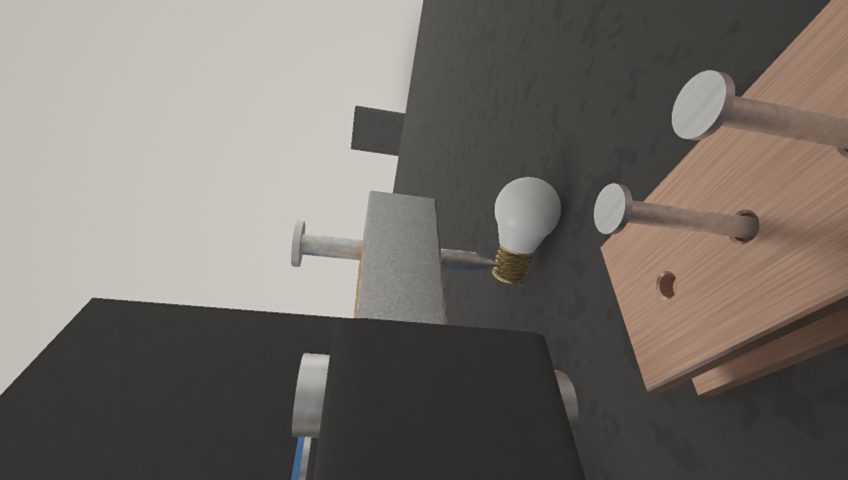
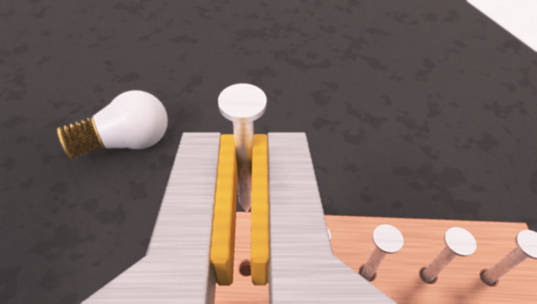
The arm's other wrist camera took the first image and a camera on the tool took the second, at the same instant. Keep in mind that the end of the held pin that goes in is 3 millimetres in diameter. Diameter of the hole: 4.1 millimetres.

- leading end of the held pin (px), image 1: [500, 264]
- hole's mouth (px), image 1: [666, 285]
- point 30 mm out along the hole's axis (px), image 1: [497, 267]
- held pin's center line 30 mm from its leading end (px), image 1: [300, 244]
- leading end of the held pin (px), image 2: [246, 211]
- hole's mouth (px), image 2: [246, 267]
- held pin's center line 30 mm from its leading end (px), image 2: [242, 104]
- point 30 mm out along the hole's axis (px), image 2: [242, 210]
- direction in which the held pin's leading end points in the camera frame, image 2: [-0.03, 0.62, 0.79]
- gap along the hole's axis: 29.8 mm
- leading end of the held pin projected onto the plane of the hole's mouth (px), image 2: [250, 268]
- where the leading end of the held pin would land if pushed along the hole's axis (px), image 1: [670, 282]
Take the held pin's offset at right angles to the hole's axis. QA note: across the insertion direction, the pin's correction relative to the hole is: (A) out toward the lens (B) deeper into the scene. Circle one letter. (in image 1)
B
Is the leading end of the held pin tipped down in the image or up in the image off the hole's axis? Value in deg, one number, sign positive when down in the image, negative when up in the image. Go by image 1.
0
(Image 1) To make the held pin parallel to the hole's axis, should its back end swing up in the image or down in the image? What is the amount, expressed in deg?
0°
